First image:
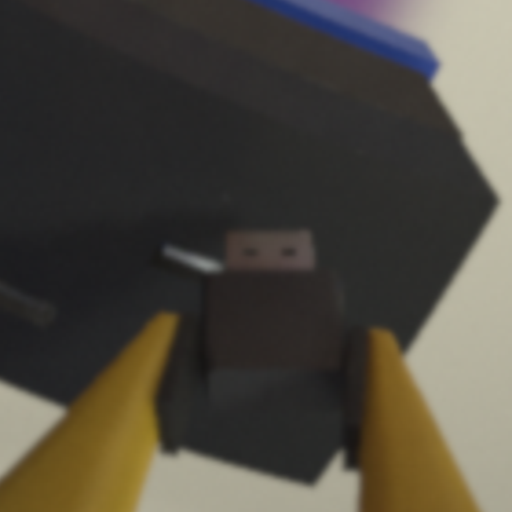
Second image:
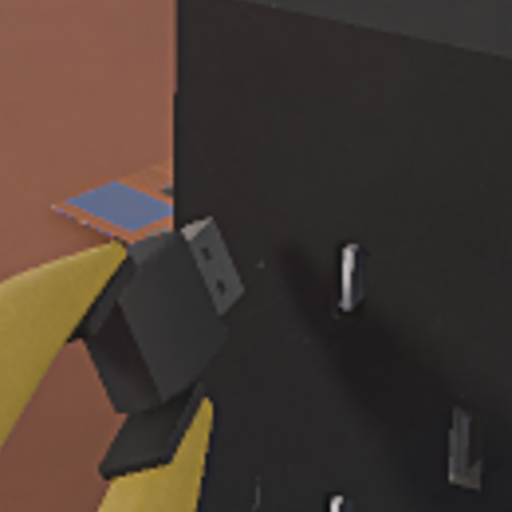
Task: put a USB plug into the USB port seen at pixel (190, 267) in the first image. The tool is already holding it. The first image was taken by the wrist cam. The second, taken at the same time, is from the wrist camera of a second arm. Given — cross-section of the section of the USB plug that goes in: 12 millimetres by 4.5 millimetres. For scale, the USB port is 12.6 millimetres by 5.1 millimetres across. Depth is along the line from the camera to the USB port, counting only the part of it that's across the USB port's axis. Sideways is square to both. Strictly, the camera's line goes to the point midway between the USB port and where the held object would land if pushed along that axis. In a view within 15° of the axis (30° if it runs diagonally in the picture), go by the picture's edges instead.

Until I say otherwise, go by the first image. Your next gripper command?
Tilt the USB plug's rear end 3.0 deg to the right and 6.1 deg toward the viewer, pivoting on its tip. Roll it 26.5 deg clockwise, as seen from its rear end. Move the USB plug 12 mm to the left and 11 mm away from the viewer. Then guide it straight in.
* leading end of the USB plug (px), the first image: (268, 242)
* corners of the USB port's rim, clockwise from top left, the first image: (160, 240), (234, 269), (220, 292), (146, 263)
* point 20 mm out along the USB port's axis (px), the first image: (192, 334)
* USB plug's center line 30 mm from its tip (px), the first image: (276, 375)
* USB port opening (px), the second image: (349, 283)
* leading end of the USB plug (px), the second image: (216, 257)
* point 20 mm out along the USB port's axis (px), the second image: (284, 338)
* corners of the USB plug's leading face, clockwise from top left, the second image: (187, 224), (213, 216), (245, 291), (219, 298)
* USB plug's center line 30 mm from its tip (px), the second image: (126, 347)
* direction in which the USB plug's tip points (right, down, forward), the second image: [0.41, -0.36, 0.83]
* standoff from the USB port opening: 12 mm
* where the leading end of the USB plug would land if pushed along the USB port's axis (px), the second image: (257, 227)
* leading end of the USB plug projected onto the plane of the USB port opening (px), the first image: (262, 205)

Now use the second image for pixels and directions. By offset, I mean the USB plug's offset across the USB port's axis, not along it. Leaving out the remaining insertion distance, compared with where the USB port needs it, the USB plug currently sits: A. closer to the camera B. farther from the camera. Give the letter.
B

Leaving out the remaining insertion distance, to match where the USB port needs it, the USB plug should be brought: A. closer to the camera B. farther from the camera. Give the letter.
A
